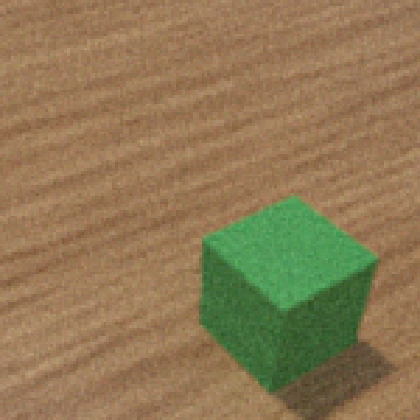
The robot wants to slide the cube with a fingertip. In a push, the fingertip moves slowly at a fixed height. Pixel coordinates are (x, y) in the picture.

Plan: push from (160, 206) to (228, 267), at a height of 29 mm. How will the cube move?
It slides, and turns counterclockwise by about 25° (seen from above).
